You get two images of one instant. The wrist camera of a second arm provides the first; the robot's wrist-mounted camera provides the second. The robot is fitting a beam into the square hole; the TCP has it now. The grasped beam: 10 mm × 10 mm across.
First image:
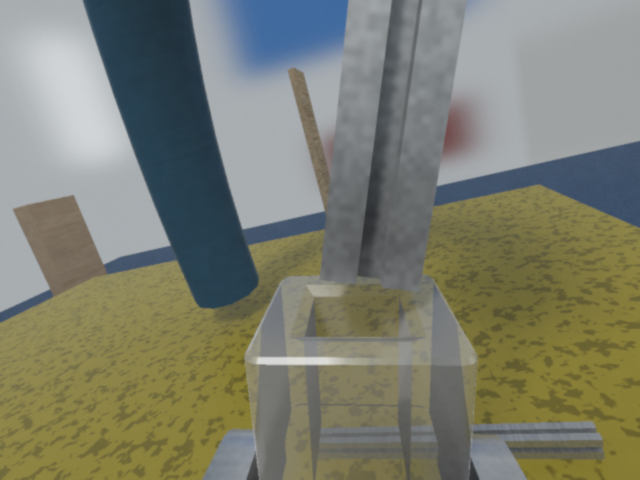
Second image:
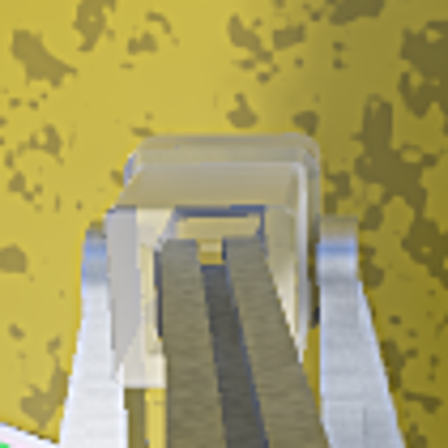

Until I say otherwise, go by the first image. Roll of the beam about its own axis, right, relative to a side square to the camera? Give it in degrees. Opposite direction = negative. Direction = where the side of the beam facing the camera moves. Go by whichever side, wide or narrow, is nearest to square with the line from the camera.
5
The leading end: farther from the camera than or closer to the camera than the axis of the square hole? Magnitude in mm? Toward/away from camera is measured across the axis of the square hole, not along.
farther, 2.5 mm
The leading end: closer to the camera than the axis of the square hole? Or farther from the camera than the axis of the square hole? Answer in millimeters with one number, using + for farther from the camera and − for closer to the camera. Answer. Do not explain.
2.5
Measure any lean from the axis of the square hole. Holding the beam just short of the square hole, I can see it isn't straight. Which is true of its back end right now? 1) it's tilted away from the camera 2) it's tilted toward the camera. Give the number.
1
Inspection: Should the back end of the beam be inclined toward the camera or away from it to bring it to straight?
The back end should be inclined 4° toward the camera.
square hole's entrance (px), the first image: x=356, y=306
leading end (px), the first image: x=366, y=271
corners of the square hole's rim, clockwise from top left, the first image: x=313, y=288, x=399, y=287, x=412, y=330, x=302, y=331
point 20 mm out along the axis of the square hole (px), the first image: x=351, y=114
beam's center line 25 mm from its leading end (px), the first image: x=398, y=31
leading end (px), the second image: x=211, y=285
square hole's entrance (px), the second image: x=202, y=299
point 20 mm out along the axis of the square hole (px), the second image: x=179, y=364
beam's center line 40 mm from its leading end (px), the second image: x=229, y=399
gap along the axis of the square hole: 3.1 mm
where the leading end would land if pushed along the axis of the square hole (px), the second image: x=214, y=276
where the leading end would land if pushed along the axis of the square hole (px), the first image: x=367, y=297
